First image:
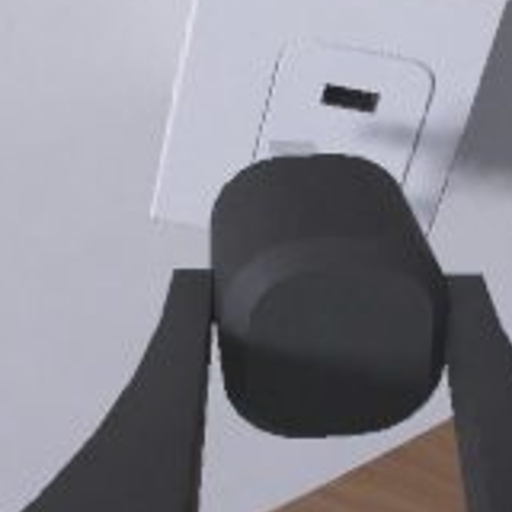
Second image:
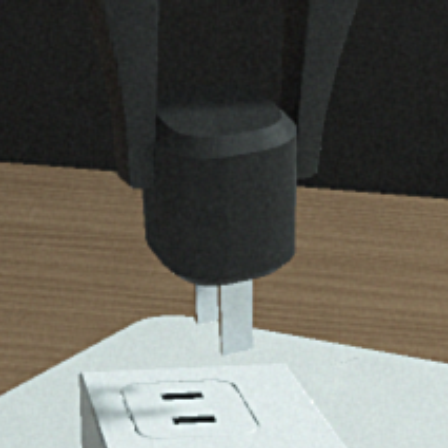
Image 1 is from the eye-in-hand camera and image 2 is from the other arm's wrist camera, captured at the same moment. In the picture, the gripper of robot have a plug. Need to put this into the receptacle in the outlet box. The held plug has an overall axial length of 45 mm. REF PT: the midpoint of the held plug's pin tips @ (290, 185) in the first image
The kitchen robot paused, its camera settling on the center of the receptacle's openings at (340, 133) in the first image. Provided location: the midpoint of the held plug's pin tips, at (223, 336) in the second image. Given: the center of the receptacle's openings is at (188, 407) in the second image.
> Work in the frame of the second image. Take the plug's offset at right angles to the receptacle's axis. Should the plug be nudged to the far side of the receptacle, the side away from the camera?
No
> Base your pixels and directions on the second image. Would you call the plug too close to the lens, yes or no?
No
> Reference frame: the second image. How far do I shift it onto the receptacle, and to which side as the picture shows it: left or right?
6.8 mm to the left
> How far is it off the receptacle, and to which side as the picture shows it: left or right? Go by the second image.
6.8 mm to the right
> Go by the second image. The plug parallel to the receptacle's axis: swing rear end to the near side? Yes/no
no
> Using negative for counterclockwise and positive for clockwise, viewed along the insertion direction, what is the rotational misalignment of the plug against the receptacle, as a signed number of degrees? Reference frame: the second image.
-11°
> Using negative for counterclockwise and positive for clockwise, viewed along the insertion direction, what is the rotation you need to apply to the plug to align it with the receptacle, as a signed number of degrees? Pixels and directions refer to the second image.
+11°
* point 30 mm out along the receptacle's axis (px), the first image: (345, 256)
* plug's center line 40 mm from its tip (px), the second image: (217, 137)
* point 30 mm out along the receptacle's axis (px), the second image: (188, 256)
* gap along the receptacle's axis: 13.7 mm
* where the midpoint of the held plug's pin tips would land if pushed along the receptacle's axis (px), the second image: (222, 402)
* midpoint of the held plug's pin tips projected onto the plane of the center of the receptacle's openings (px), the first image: (291, 133)
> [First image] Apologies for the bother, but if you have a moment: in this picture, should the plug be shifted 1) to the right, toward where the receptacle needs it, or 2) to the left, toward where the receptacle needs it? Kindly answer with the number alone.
1
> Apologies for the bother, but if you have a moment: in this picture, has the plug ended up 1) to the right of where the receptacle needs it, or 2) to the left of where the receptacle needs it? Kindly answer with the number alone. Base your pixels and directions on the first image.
2
